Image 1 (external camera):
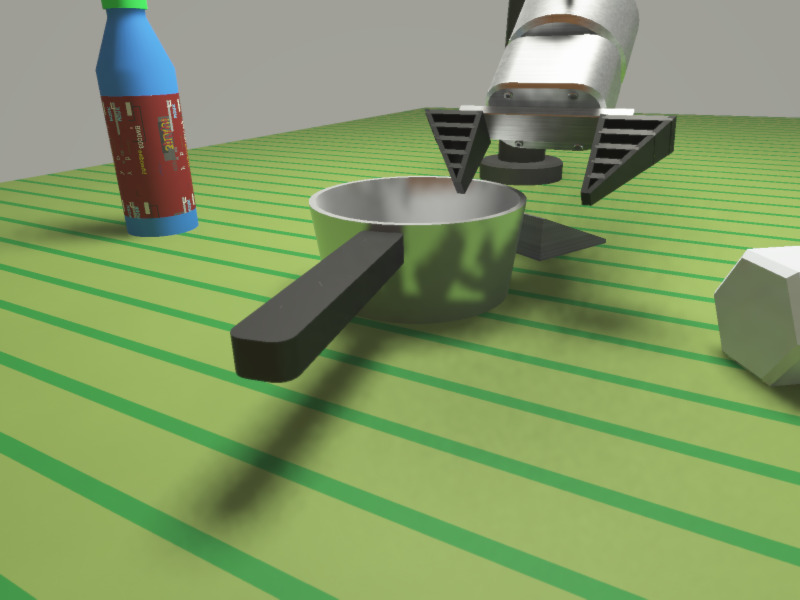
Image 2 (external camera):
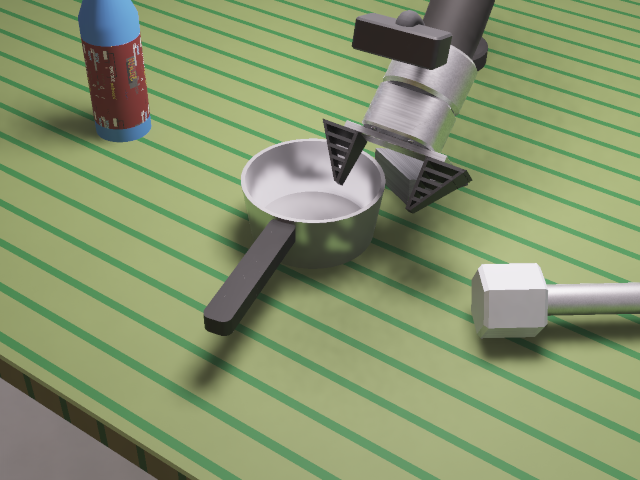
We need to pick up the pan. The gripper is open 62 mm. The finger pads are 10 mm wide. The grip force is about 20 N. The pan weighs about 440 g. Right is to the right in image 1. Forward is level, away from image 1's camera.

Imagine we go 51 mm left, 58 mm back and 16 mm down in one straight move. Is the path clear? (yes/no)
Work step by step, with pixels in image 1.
Path of the gripper's tip: (519, 193) to (424, 261)
Height above the table: 62 mm to 46 mm
After 51 mm, a finger hits the pan at (400, 222).
Answer: no
